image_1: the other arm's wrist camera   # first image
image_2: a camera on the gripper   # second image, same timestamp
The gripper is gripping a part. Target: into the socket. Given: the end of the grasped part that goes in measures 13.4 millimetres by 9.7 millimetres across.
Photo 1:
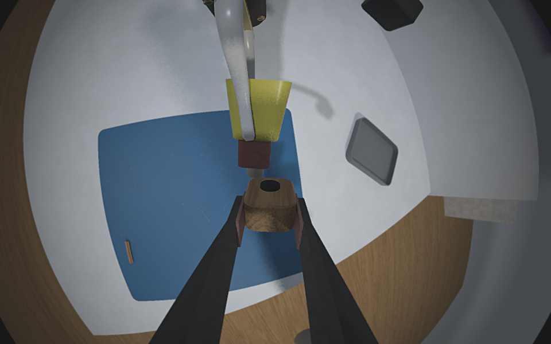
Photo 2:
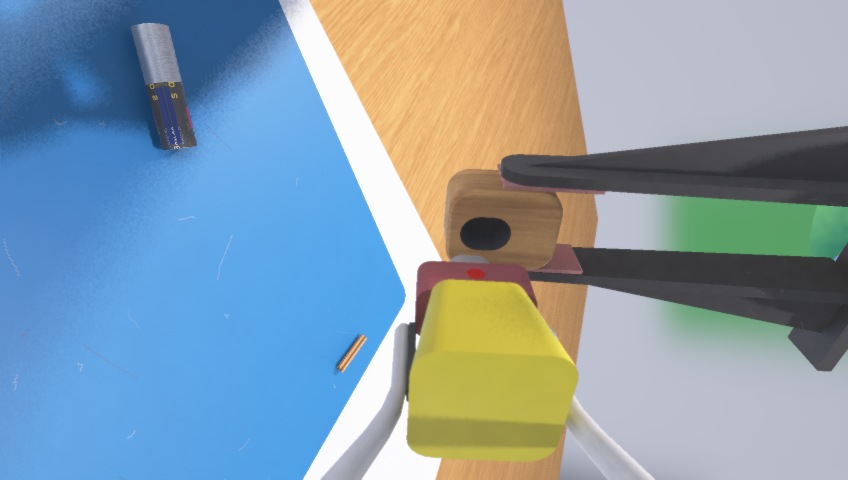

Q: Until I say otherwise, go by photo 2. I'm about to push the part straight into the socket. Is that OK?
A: Not yet. Tilt the part's back end 2 degrees farther from the camera, pivoting on its tip. Move the part 6.7 mm right and 7.8 mm closer to the camera. Then push it straight in.
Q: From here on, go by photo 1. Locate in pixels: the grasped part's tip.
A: (255, 173)
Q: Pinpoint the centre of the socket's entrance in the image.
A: (270, 185)
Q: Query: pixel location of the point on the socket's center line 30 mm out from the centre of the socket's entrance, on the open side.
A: (272, 134)
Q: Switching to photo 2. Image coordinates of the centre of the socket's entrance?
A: (485, 234)
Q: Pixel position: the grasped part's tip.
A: (468, 268)
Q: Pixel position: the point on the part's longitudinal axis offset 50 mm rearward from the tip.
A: (486, 401)
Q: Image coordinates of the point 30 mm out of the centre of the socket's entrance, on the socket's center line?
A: (498, 298)
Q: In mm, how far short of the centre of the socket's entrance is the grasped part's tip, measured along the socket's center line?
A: 5.0 mm
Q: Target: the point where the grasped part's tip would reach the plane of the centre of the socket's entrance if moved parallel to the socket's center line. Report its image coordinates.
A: (467, 258)
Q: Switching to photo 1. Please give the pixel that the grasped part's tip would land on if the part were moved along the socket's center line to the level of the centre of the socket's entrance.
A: (255, 181)
